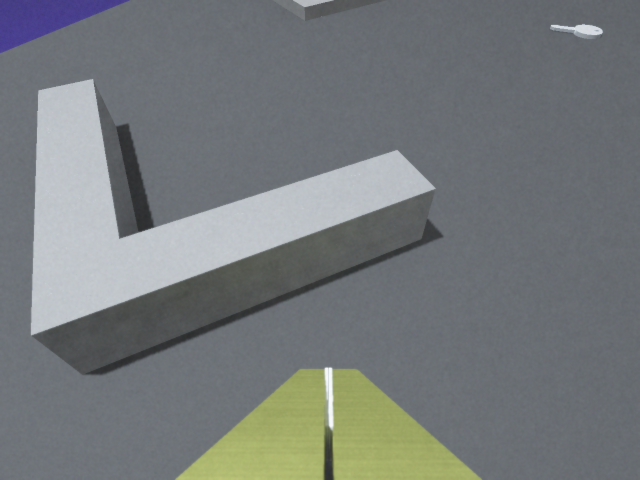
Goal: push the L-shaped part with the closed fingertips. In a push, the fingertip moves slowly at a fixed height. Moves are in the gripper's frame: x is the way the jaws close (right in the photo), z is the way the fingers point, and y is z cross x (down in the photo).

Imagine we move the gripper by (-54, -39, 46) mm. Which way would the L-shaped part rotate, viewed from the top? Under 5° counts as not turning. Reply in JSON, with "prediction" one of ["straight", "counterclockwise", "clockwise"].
{"prediction": "straight"}
